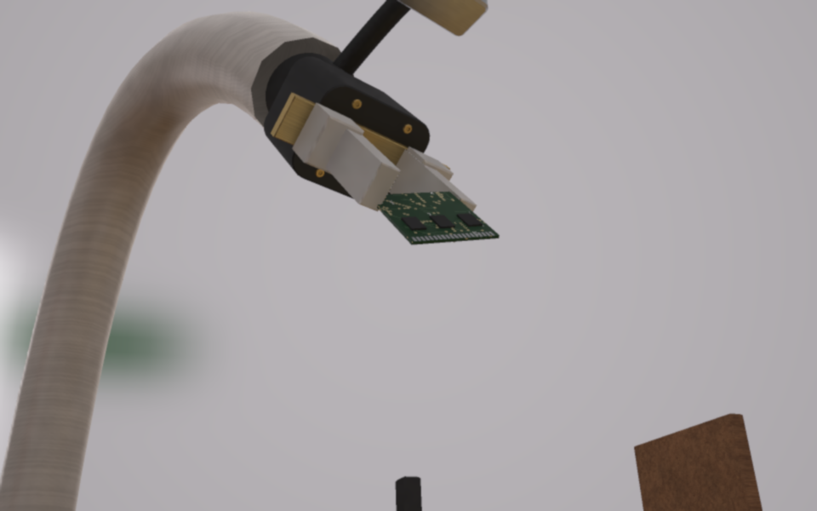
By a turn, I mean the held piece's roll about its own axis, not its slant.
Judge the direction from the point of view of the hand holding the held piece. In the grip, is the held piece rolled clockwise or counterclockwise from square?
Clockwise

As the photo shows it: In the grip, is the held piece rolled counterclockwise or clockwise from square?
Counterclockwise

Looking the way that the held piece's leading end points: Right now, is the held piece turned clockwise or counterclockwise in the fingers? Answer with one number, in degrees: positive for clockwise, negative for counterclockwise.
24
